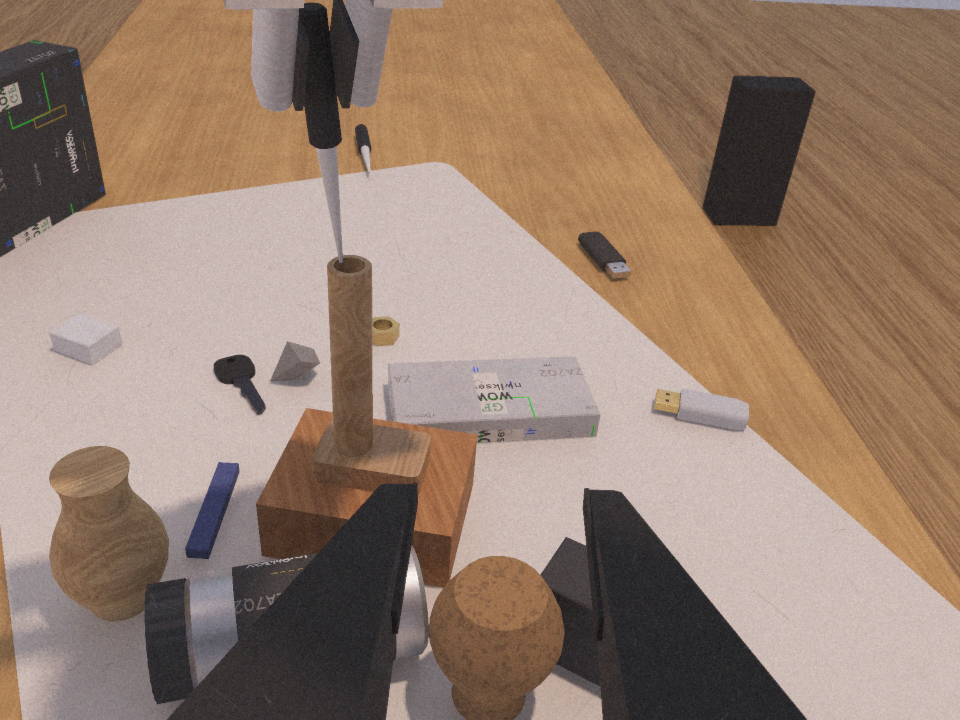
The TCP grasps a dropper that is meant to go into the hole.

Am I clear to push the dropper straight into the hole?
Not yet. Swing the dropper's upper end 5° right, pivoting on its tip. Move the dropper 2.8 mm right and 2.0 mm closer to the camera. Then guide it straight in.
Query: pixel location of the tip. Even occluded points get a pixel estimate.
[341, 261]
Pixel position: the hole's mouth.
[349, 265]
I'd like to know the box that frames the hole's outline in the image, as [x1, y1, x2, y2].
[333, 257, 365, 273]
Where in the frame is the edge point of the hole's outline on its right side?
[365, 265]
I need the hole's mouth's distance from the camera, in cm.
30.7 cm
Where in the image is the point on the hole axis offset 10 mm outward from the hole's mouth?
[349, 239]
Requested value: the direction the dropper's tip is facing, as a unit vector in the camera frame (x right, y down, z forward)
[0.02, 0.80, 0.60]
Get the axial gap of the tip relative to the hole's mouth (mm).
0.2
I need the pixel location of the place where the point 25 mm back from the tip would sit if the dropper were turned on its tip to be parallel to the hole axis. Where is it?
[339, 195]
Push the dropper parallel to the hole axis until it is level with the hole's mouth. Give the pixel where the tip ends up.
[341, 262]
